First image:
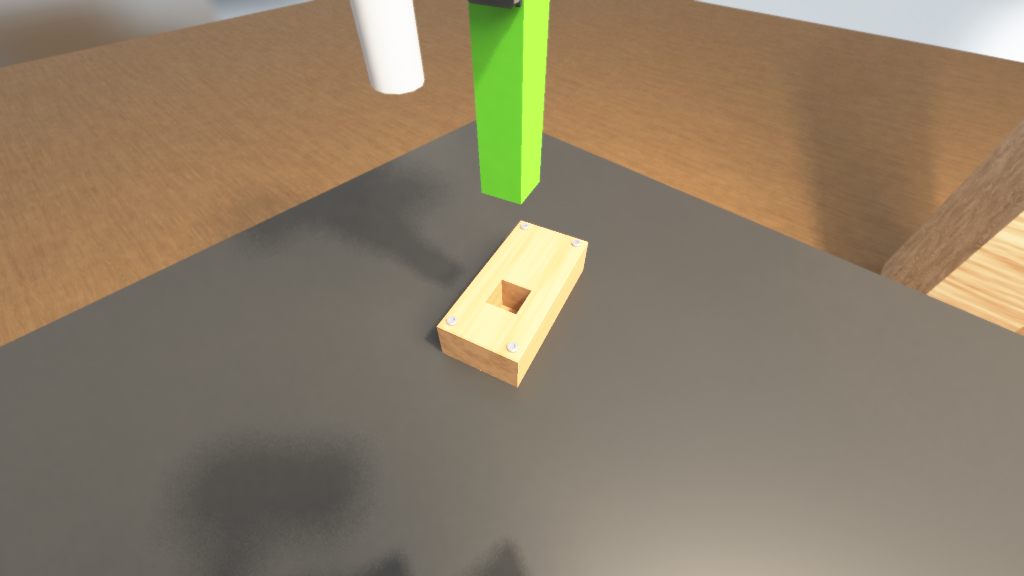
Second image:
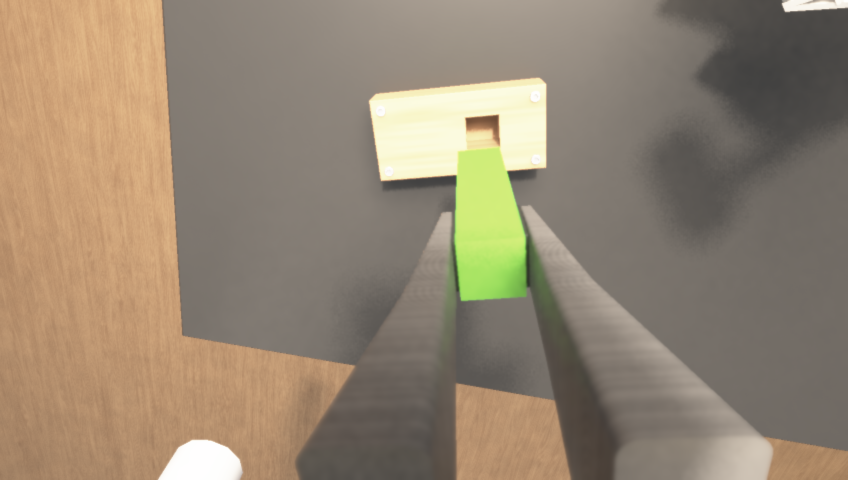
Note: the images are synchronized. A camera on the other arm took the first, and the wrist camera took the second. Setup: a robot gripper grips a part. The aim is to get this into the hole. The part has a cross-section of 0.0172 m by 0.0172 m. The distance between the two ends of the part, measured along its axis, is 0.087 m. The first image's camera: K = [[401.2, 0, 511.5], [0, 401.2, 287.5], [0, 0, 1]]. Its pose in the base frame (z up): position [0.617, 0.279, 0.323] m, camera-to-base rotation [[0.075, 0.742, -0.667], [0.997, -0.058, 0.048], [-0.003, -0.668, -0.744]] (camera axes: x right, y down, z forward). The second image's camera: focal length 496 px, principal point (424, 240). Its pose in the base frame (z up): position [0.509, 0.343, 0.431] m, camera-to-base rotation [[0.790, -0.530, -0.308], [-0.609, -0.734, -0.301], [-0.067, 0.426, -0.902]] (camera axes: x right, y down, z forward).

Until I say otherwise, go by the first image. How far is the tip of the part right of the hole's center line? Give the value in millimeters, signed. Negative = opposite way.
1.6

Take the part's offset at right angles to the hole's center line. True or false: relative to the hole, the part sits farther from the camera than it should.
True

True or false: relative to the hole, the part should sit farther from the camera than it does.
False

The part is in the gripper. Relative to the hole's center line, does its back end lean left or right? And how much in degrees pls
0 deg

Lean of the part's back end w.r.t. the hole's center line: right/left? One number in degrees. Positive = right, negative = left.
0
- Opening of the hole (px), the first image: (508, 295)
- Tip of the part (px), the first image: (510, 187)
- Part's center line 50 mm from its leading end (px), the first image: (510, 48)
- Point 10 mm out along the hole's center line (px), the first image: (508, 282)
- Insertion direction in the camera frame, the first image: [0.00, 0.67, 0.74]
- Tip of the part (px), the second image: (479, 169)
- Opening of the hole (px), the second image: (482, 133)
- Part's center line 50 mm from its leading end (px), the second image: (485, 215)
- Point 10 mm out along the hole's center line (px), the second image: (483, 137)
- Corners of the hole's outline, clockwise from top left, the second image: (465, 118), (498, 114), (500, 147), (467, 150)
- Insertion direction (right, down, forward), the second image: [0.07, -0.43, 0.90]
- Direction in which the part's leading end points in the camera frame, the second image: [0.07, -0.43, 0.90]
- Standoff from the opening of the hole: 62.7 mm
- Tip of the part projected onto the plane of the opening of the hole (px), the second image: (475, 134)
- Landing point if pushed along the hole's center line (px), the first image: (511, 290)
